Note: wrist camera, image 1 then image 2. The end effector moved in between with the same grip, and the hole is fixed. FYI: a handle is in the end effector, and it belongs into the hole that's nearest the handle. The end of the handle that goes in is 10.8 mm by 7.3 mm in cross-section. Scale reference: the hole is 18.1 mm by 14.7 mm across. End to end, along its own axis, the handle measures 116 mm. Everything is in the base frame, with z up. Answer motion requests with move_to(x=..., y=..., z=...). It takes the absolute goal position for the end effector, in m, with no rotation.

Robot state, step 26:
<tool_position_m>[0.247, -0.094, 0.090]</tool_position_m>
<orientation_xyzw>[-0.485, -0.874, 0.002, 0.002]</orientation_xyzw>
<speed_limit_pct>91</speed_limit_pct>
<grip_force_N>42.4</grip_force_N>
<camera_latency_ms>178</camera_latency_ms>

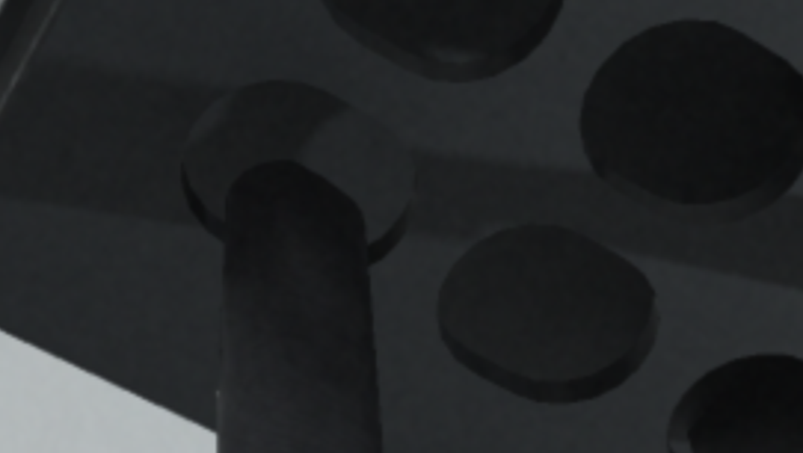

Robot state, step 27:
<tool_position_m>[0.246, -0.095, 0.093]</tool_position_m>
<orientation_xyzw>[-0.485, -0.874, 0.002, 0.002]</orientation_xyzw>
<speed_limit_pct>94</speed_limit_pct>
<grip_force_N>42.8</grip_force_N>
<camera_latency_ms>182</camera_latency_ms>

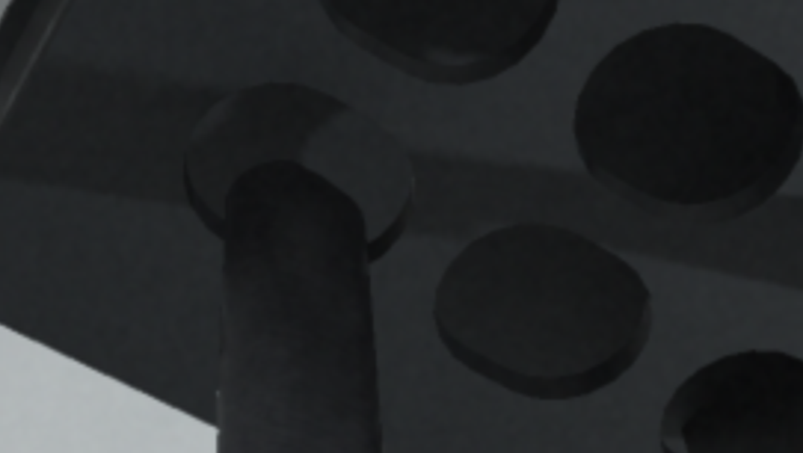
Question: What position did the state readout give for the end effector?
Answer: [0.246, -0.095, 0.093]

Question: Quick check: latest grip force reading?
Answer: 42.8 N
